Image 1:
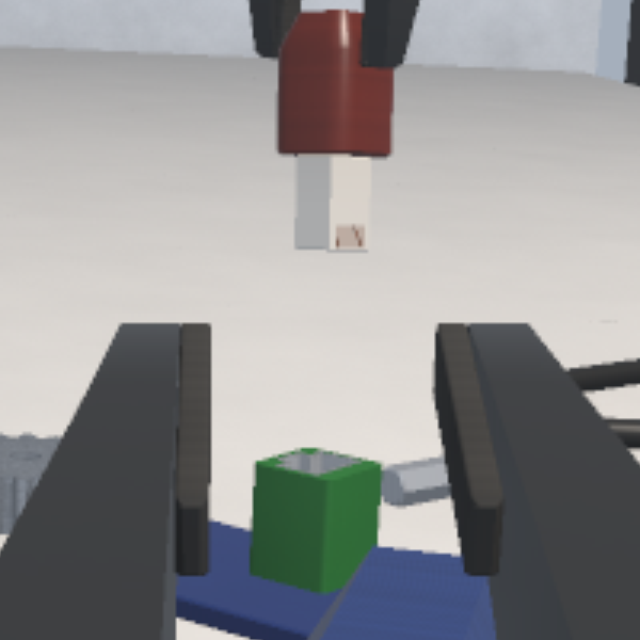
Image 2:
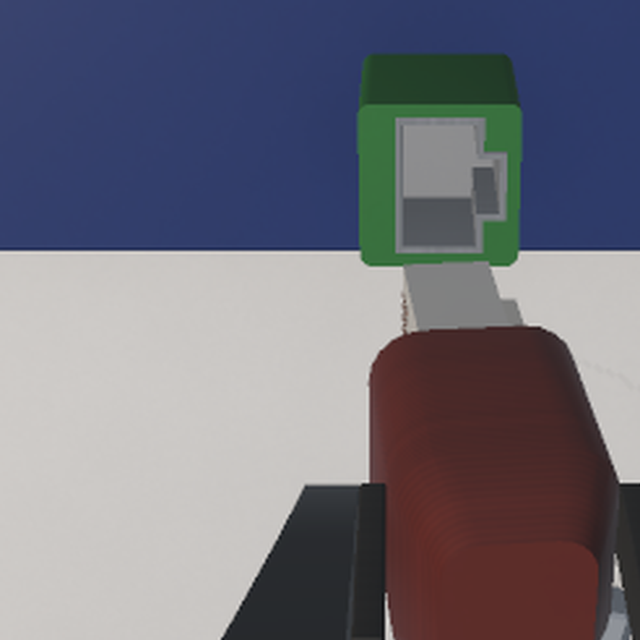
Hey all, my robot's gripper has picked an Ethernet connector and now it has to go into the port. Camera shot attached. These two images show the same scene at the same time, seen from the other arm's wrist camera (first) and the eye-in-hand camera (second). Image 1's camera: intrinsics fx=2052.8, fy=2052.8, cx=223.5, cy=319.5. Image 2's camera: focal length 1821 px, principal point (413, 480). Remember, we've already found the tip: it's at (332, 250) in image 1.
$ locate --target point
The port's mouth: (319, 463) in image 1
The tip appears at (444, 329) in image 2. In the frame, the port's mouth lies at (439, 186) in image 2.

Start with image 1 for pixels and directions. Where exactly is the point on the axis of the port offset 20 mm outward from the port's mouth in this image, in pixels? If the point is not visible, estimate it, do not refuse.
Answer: (326, 342)
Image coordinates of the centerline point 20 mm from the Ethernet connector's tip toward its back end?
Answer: (334, 124)
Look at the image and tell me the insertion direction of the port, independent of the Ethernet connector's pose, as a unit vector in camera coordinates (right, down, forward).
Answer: [-0.05, 0.98, 0.18]
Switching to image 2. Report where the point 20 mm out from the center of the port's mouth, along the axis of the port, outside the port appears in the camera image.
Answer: (442, 261)
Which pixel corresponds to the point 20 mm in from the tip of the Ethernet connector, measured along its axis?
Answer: (479, 465)
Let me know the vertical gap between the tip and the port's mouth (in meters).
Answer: 0.035
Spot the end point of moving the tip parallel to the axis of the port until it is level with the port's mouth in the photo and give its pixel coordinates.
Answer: (438, 186)
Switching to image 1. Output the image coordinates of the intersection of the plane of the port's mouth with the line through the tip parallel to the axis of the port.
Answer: (319, 463)
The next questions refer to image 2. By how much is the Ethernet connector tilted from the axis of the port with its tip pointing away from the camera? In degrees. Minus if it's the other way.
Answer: -6
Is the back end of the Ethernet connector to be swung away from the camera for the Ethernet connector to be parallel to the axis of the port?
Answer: No
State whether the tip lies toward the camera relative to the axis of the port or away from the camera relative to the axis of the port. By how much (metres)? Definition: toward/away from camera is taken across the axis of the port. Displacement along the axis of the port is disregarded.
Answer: 0.000 m
